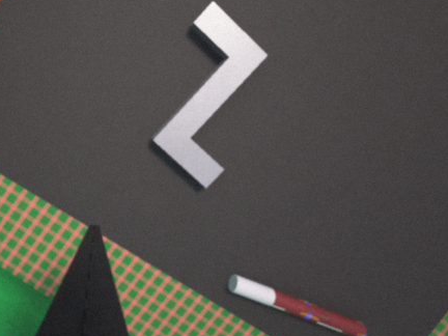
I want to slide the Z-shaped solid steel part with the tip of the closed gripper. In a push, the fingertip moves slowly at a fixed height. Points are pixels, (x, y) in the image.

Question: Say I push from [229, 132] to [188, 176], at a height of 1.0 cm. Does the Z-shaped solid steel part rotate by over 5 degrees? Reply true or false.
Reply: true
